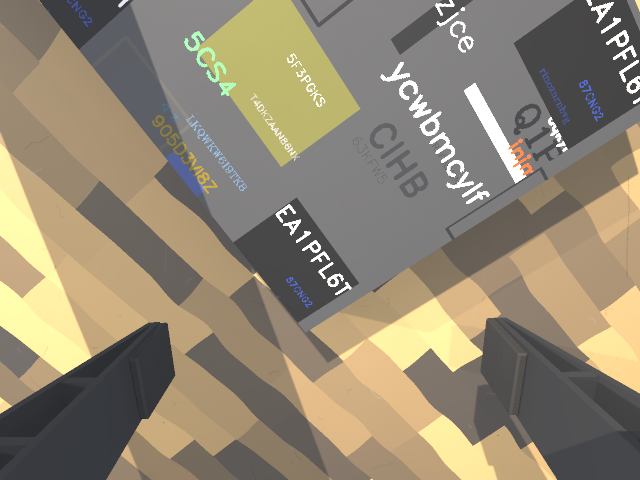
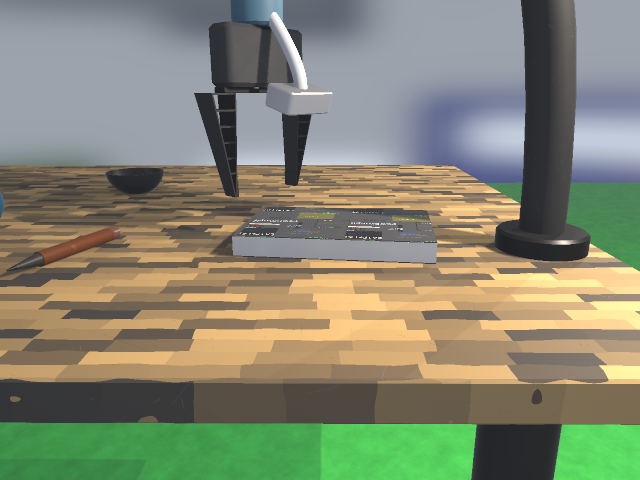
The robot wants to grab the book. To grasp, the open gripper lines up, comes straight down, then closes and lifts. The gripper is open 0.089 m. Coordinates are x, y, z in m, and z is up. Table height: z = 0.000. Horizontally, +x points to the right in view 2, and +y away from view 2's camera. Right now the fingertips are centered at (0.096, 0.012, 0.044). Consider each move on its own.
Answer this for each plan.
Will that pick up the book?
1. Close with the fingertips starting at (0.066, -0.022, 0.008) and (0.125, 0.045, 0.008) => No.
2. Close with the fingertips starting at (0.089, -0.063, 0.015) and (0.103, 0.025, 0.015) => No.
